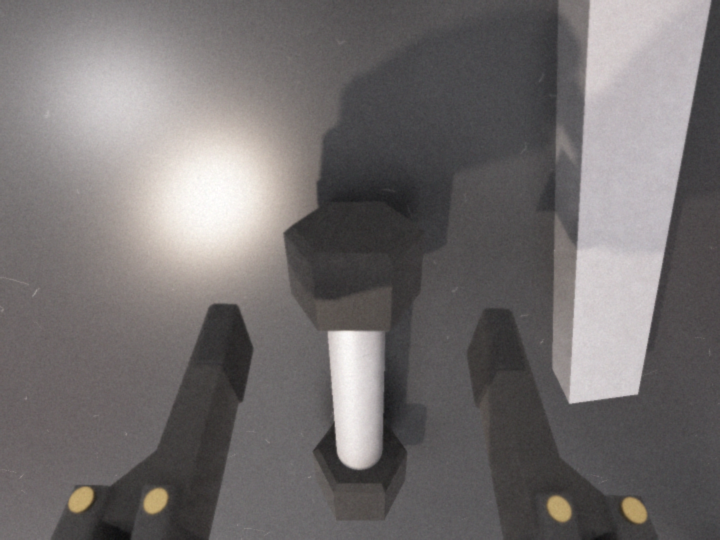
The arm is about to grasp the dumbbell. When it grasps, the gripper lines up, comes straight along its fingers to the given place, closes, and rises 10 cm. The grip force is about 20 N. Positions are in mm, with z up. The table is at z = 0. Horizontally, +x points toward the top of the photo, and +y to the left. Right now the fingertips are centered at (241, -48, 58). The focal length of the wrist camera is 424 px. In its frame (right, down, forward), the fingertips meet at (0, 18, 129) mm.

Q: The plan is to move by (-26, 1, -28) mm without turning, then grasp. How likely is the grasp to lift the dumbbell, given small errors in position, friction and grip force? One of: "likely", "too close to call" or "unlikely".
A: too close to call
